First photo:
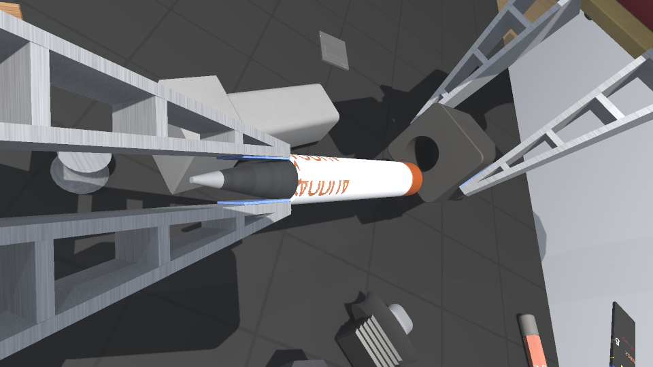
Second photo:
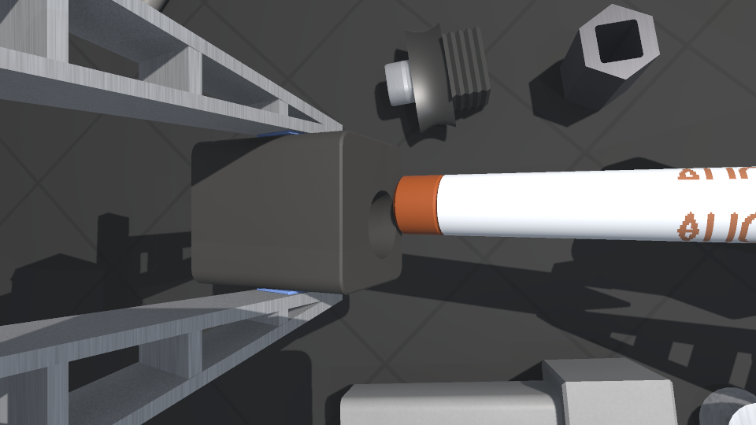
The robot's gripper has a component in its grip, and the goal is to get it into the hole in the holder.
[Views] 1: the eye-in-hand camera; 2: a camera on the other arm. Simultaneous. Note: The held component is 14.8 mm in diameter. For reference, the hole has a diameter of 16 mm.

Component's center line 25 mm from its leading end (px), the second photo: x=502, y=205
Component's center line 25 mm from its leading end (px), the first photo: x=380, y=179
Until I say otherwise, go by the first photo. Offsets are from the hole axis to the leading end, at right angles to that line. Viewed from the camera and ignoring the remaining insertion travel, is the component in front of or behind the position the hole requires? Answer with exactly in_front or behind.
behind
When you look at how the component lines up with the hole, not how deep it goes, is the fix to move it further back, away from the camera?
No
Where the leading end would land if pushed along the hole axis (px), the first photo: x=407, y=179
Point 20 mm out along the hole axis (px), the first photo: x=401, y=152
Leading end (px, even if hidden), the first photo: x=407, y=179
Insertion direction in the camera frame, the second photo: [-0.91, 0.00, 0.42]
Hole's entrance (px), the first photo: x=421, y=154
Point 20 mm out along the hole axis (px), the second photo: x=467, y=225
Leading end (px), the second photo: x=402, y=205
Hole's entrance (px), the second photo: x=383, y=224
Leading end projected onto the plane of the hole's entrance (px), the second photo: x=401, y=205
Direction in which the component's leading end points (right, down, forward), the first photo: [0.58, -0.01, 0.81]
